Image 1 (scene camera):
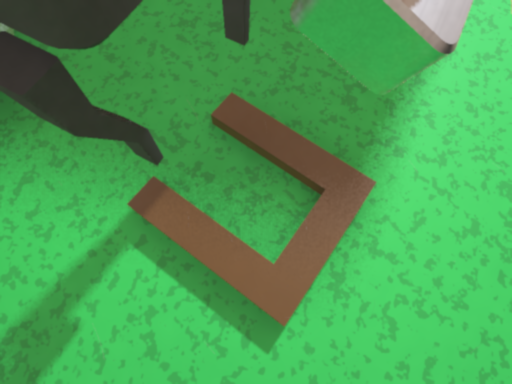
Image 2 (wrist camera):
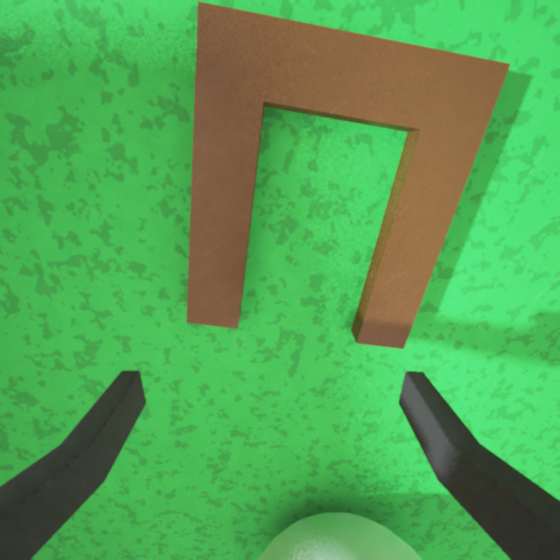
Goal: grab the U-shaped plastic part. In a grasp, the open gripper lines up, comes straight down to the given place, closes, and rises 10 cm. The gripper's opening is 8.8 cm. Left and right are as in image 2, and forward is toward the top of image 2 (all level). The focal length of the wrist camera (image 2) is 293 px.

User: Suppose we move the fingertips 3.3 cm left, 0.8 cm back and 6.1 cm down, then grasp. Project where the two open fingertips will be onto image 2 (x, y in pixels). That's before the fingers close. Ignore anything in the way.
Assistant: (131, 317) and (293, 318)

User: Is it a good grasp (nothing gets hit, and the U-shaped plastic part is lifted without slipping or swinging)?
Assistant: Yes
